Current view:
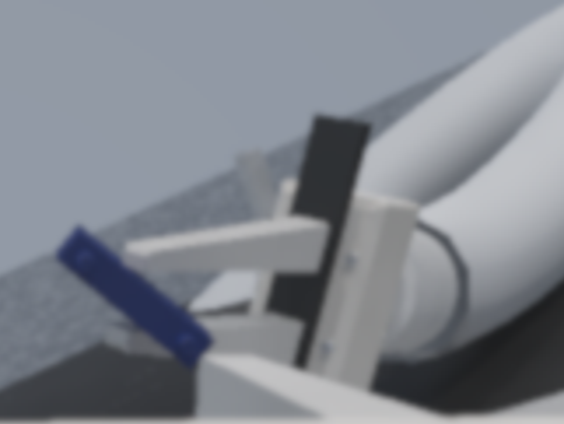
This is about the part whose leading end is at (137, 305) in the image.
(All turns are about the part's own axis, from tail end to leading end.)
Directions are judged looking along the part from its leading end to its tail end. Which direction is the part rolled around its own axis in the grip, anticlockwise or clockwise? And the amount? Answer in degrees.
29° clockwise
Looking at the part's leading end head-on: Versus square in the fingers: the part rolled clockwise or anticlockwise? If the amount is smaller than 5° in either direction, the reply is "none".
Clockwise
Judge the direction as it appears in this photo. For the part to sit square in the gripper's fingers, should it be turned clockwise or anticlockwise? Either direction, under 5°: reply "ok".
Anticlockwise
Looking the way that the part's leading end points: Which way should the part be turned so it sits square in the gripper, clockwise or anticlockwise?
Clockwise
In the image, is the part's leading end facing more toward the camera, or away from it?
Toward
